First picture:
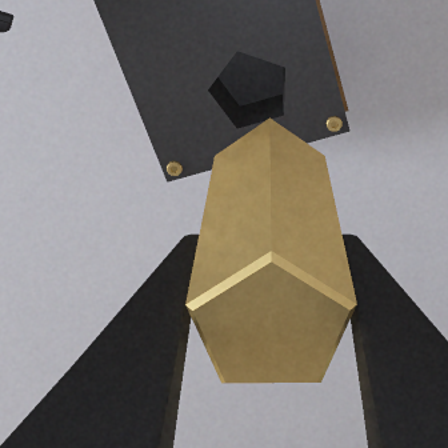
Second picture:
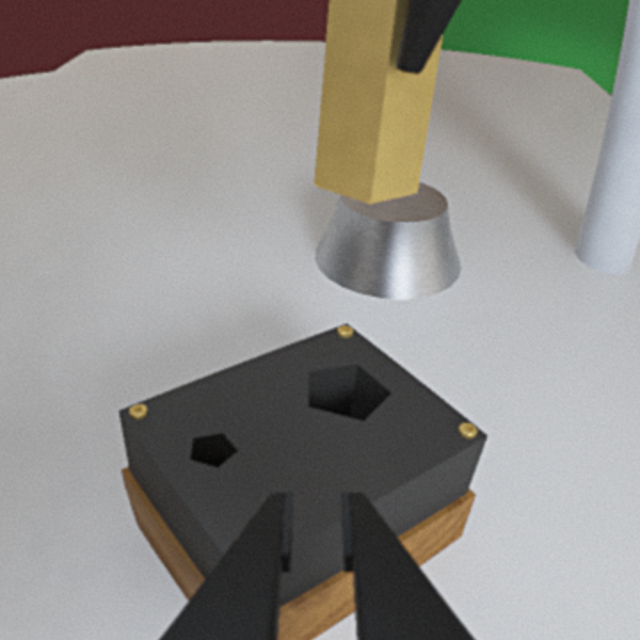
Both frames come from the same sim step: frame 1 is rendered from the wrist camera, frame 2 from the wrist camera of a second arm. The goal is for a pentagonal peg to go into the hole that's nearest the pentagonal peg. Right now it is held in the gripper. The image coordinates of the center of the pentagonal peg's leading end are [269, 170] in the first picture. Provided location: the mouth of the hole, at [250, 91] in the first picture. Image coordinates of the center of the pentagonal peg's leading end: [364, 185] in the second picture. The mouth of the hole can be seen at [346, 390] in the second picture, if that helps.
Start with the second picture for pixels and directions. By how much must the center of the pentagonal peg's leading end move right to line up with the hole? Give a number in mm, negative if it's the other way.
3
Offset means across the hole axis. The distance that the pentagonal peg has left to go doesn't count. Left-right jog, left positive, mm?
-3 mm
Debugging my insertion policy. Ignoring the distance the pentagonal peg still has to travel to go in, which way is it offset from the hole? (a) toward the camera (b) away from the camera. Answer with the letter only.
b
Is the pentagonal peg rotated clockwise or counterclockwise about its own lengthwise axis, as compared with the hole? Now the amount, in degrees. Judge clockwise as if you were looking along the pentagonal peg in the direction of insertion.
clockwise, 16.7°
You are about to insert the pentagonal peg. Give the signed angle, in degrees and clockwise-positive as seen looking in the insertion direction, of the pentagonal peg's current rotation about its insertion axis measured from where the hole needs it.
+16.7°
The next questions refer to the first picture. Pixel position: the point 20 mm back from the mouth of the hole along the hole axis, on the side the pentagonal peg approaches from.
[249, 107]
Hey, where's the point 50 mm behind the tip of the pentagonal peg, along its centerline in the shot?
[270, 264]
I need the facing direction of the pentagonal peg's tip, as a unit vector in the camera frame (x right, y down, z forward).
[-0.01, -0.40, 0.92]
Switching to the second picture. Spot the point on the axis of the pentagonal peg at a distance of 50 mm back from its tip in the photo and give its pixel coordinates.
[383, 26]
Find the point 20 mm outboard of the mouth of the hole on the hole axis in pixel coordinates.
[352, 346]
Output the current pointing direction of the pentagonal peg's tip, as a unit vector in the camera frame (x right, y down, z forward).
[-0.08, 0.73, 0.68]
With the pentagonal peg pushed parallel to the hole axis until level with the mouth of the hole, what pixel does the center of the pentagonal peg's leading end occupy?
[339, 377]
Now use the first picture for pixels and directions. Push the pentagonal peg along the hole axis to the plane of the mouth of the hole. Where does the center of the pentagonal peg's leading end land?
[269, 92]
